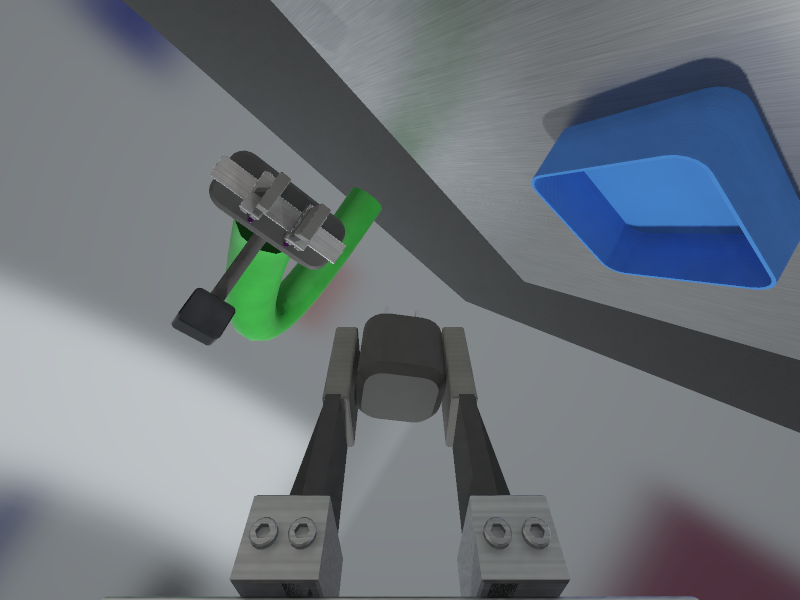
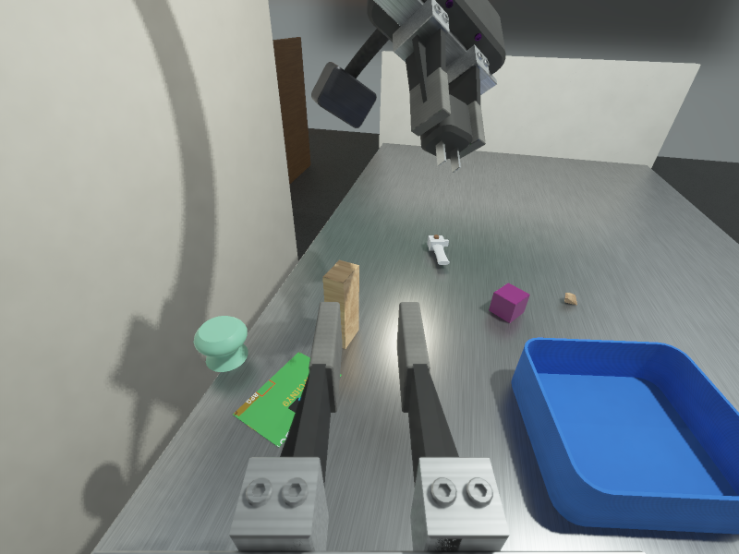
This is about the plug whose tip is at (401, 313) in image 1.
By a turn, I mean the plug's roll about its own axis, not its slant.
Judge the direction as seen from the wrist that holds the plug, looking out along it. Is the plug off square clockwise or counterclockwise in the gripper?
Clockwise
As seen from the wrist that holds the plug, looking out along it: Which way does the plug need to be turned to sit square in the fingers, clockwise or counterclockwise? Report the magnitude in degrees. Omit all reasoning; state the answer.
9° counterclockwise
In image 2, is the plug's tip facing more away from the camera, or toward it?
Toward
